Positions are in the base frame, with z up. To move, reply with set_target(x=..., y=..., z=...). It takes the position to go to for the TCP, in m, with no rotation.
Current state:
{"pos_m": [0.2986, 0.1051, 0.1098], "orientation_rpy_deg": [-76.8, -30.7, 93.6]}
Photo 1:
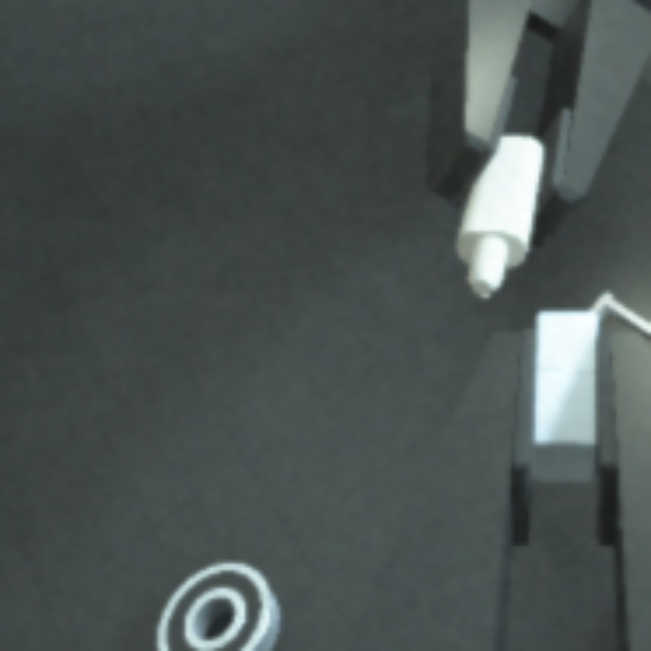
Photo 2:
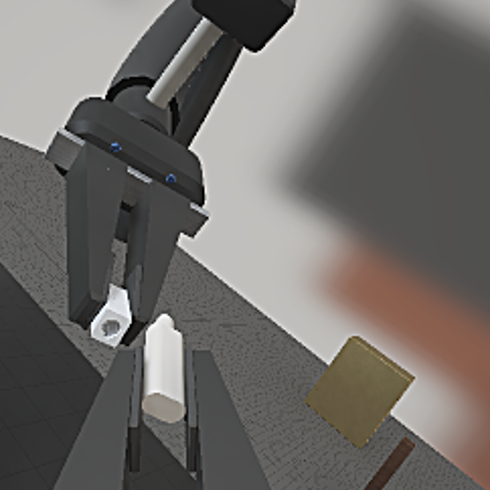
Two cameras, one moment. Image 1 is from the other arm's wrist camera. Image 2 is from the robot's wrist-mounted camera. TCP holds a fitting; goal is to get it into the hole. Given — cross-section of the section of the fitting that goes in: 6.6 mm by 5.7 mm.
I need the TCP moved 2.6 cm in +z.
set_target(x=0.2986, y=0.1051, z=0.1358)
